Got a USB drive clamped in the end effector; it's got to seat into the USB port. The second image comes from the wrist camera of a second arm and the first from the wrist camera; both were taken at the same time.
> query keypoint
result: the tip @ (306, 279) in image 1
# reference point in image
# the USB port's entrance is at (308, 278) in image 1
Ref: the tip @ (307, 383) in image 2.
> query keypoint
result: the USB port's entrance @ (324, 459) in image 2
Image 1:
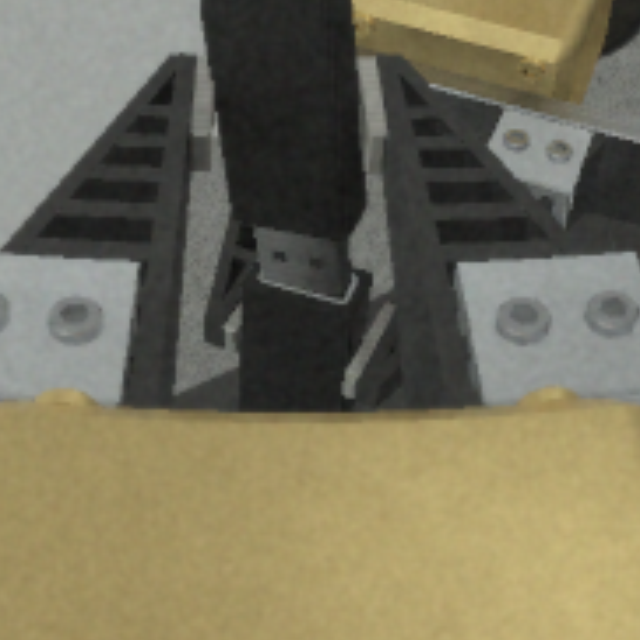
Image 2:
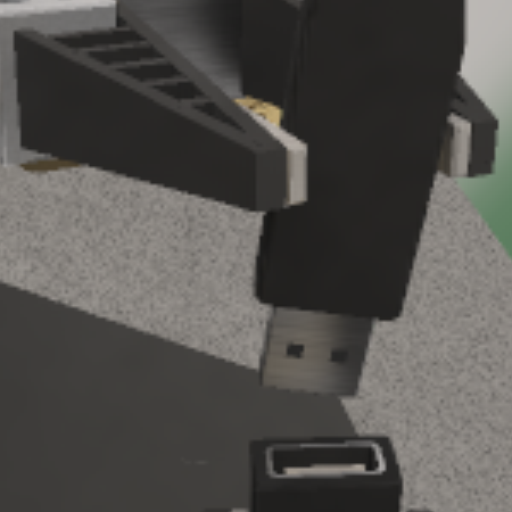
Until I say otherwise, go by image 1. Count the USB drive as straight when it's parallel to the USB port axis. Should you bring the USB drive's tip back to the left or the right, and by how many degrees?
The left, 8°

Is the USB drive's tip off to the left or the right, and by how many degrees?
The right, 8°

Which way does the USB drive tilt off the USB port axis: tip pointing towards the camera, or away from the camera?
Towards

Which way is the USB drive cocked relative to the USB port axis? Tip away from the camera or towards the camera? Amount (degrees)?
Towards, 3 degrees

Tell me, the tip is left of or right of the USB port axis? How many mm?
0 mm

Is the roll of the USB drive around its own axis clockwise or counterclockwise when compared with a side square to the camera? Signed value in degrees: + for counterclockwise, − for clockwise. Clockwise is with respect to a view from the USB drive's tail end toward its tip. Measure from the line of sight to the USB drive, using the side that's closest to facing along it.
-26

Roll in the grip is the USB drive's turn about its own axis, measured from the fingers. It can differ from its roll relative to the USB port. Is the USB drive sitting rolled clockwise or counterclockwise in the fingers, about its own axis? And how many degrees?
Clockwise, 24 degrees

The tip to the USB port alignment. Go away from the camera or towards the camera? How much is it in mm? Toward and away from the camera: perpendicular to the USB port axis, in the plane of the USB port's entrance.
Away, 7 mm

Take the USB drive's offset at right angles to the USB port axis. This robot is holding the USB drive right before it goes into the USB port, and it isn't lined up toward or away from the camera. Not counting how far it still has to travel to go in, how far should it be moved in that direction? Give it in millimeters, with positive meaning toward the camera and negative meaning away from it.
-7 mm
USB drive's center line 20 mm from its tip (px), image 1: (294, 168)
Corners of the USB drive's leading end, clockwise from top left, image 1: (273, 261), (352, 276), (341, 297), (261, 281)
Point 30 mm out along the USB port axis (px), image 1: (319, 123)
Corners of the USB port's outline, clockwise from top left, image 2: (270, 449), (373, 445), (380, 470), (274, 474)
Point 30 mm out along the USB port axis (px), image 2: (337, 229)
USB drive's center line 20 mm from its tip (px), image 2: (338, 235)
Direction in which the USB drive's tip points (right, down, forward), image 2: [-0.16, 0.88, 0.45]
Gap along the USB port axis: 7 mm
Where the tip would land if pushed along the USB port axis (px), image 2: (305, 430)
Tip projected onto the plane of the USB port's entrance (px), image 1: (304, 310)
